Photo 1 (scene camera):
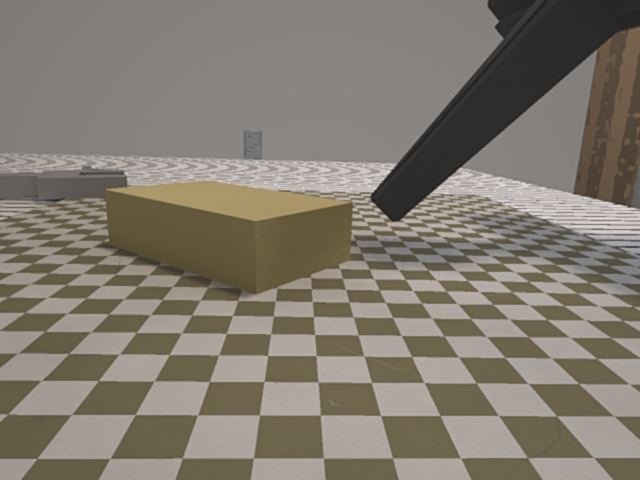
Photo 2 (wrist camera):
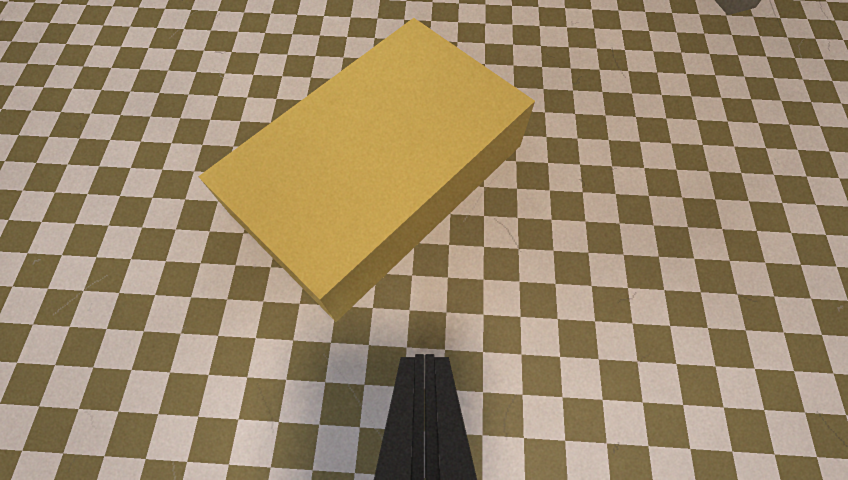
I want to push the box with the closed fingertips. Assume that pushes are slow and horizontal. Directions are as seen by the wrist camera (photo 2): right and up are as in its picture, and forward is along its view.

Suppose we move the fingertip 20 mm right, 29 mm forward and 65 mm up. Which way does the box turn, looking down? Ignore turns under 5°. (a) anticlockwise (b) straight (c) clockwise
a

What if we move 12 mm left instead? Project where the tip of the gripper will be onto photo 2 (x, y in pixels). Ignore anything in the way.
(373, 379)

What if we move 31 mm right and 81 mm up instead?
(550, 42)

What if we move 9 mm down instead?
(424, 416)
